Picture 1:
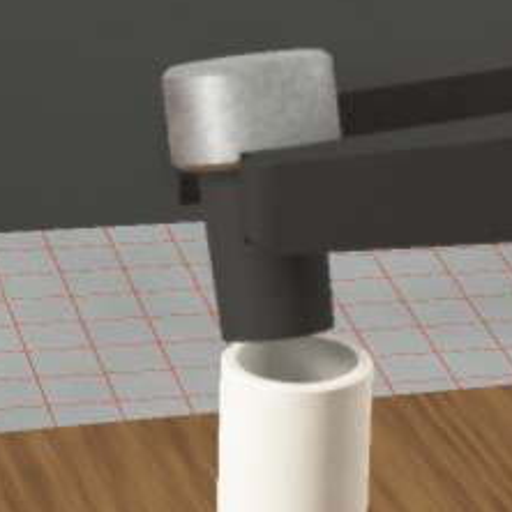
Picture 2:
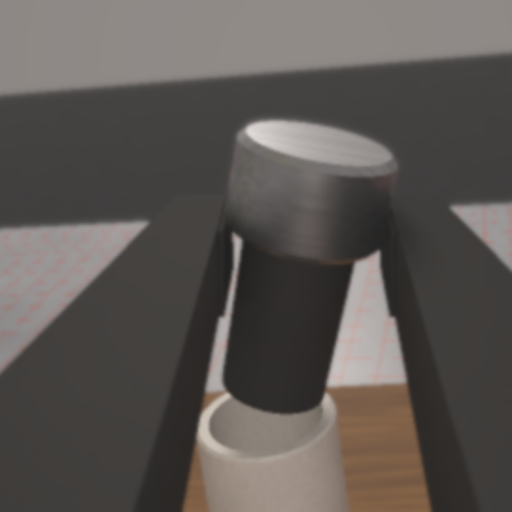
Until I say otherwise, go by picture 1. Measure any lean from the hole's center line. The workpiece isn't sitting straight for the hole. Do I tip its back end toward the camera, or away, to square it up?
Toward
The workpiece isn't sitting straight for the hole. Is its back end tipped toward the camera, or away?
Away
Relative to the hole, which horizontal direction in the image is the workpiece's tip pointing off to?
Right
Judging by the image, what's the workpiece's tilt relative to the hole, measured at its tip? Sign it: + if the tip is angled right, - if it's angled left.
8°
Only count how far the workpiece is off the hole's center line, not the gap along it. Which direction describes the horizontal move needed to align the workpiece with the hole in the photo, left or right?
Right
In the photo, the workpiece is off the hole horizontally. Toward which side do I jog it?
The right side
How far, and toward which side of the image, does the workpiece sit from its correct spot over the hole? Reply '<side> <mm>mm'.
left 2mm
